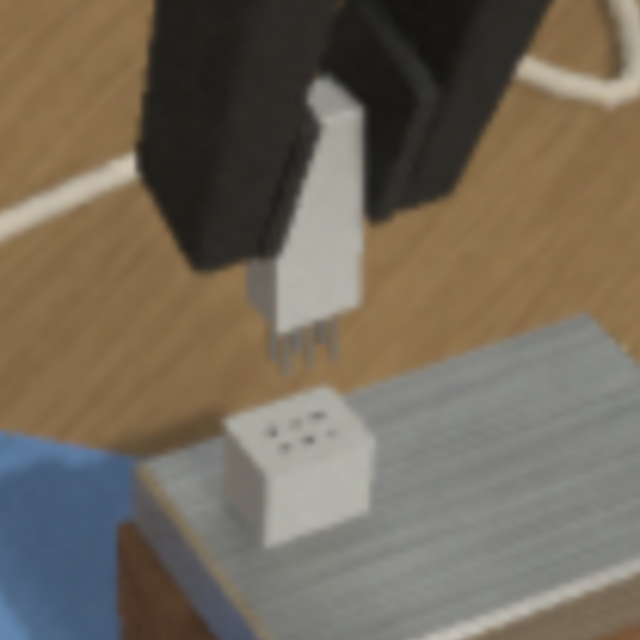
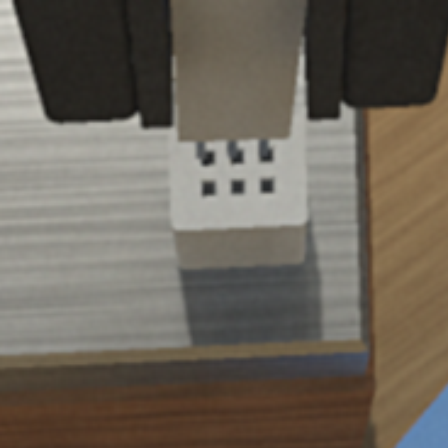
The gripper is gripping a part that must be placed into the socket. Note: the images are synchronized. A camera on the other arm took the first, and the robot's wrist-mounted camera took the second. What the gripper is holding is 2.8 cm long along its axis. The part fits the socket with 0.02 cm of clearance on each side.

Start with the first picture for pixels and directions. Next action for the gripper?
Tilt the part's top 2° to the right, pivoting on its bottom. Move the part 0.8 mm nearer to the camera. Then push it straight in.

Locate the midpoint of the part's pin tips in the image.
(303, 357)

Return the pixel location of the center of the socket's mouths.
(299, 430)

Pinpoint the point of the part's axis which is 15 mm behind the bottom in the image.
(303, 229)

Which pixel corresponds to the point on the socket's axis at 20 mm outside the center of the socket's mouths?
(308, 266)

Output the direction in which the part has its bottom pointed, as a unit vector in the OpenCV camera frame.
[0.08, 0.73, 0.68]

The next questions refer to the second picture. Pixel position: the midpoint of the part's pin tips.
(231, 136)

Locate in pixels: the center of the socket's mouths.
(237, 172)

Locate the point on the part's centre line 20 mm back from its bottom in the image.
(235, 10)

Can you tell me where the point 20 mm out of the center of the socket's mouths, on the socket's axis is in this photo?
(233, 54)

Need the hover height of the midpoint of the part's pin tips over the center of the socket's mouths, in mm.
8.4 mm

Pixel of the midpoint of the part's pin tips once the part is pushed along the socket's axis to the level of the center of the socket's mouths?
(233, 181)

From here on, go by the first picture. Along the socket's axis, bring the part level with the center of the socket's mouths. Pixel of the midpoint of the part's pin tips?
(299, 424)

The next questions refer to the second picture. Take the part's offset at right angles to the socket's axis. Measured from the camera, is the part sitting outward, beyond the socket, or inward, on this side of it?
Inward

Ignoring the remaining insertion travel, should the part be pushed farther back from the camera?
Yes.
